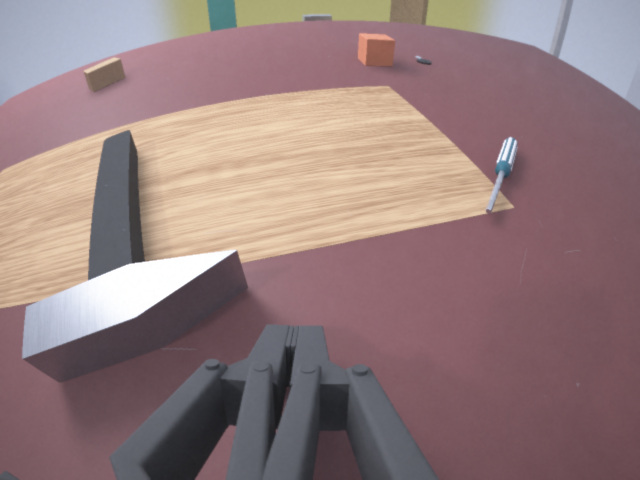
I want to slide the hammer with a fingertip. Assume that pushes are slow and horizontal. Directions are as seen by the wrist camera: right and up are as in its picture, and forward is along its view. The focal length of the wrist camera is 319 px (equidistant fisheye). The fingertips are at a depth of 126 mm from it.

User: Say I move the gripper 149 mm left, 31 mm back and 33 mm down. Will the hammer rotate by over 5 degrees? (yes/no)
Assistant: no
